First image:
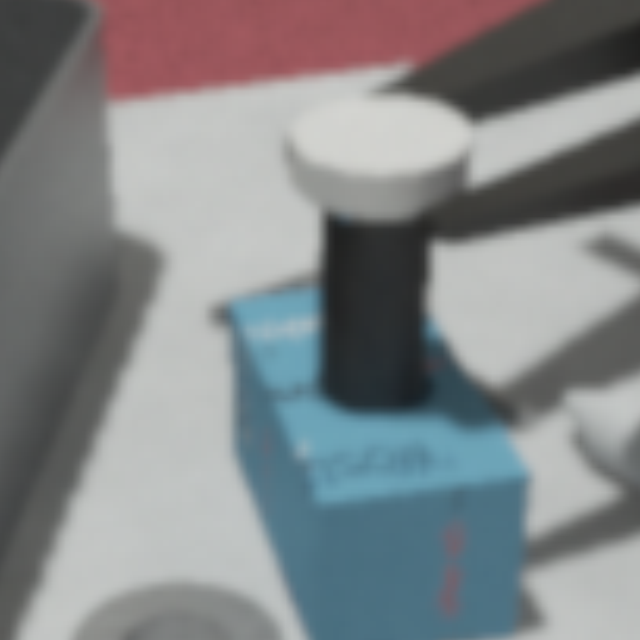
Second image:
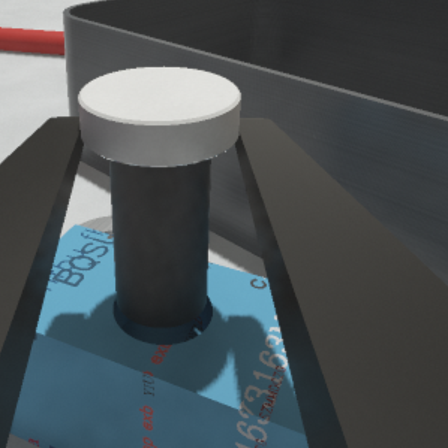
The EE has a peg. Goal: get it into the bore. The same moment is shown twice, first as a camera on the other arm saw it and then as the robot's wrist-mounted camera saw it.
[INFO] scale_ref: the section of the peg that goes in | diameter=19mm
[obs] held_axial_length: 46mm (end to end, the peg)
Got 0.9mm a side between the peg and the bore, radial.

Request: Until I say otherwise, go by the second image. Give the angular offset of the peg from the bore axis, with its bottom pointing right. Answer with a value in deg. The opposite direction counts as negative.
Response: 1
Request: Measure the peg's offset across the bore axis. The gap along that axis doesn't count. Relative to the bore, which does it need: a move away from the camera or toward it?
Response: toward
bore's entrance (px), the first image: [376, 386]
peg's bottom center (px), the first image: [369, 382]
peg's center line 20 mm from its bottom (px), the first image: [374, 279]
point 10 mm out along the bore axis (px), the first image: [378, 335]
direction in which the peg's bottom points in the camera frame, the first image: [0.04, 0.76, 0.65]
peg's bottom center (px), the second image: [161, 295]
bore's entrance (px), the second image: [162, 307]
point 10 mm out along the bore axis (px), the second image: [163, 268]
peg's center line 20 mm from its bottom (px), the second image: [160, 213]
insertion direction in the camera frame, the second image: [0.00, 0.92, 0.40]
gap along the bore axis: 1.6 mm
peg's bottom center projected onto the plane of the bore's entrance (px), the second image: [161, 301]
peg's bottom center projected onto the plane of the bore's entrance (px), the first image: [369, 390]
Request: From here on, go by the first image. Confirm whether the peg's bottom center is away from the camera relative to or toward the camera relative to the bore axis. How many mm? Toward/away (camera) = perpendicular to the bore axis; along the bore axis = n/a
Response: 1.4 mm toward
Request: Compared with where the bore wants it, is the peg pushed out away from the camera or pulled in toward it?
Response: Pulled in
